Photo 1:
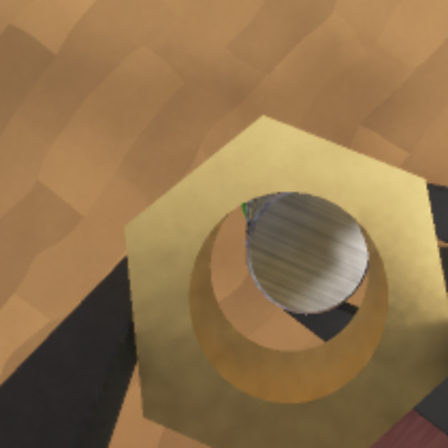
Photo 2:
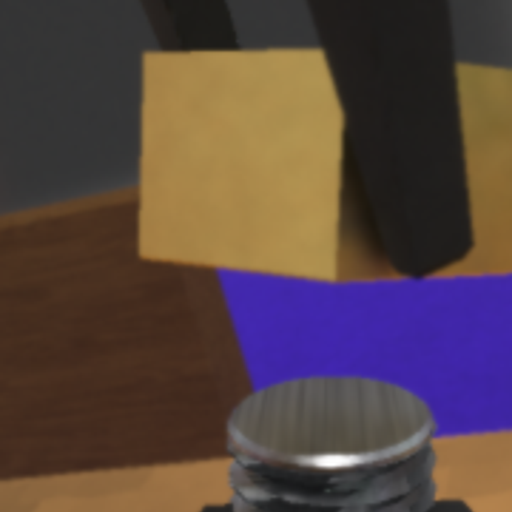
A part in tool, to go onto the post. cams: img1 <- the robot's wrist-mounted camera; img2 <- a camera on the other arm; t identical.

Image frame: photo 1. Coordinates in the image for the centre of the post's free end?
(309, 250)
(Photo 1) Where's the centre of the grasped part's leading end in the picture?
(289, 266)
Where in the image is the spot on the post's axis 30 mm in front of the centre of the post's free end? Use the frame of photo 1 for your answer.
(330, 306)
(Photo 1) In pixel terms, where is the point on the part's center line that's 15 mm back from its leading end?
(289, 285)
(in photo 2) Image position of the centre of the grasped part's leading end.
(326, 252)
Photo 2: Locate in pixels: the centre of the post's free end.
(330, 412)
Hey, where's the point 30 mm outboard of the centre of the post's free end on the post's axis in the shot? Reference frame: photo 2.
(324, 145)
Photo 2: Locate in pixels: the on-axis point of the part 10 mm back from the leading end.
(330, 165)
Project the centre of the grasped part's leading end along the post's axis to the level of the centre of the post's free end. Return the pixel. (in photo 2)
(329, 394)
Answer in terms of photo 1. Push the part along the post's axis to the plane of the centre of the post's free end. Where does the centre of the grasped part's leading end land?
(283, 239)
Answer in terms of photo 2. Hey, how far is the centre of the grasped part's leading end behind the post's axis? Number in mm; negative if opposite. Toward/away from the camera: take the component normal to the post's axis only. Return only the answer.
5
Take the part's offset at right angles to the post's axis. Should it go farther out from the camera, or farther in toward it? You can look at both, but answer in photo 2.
Farther in toward the camera, 5 mm.
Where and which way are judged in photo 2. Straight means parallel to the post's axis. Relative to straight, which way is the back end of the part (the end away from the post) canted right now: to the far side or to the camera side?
Far side
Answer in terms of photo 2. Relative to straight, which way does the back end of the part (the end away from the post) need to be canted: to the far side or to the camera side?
Camera side
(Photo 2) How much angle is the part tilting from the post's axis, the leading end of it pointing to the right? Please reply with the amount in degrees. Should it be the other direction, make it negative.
-3.9
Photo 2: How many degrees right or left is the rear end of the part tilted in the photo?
3.9° right.
